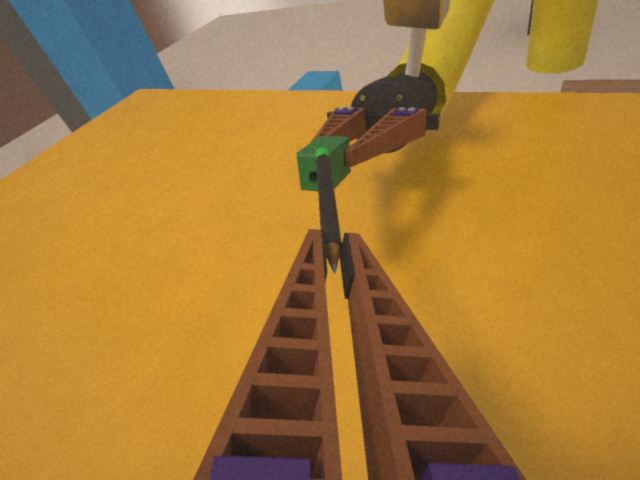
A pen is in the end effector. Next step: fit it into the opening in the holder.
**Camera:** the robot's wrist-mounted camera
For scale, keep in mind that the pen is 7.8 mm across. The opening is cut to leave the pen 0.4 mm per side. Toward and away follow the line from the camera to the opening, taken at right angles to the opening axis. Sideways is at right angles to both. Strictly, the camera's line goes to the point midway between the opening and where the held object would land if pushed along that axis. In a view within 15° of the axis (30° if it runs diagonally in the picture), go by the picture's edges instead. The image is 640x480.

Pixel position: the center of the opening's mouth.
[314, 177]
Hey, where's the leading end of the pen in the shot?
[322, 153]
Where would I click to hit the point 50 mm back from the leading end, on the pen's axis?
[326, 193]
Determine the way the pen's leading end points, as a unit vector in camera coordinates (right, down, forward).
[-0.03, -0.57, 0.82]
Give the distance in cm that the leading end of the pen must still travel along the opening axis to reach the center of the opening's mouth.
1.25 cm
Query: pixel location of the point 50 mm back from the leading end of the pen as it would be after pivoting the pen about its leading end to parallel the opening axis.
[281, 186]
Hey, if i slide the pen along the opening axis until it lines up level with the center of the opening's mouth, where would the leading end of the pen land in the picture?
[330, 146]
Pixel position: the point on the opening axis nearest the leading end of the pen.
[306, 185]
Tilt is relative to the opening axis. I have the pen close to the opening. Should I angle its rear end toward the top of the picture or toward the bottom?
Top
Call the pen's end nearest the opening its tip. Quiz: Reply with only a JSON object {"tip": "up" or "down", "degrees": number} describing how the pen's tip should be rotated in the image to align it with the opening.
{"tip": "down", "degrees": 19}
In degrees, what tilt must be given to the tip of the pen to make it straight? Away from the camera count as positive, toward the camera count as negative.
-17°
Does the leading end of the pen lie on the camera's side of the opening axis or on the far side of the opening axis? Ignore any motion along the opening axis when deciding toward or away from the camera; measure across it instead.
Camera's side
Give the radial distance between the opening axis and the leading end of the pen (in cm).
2.44 cm
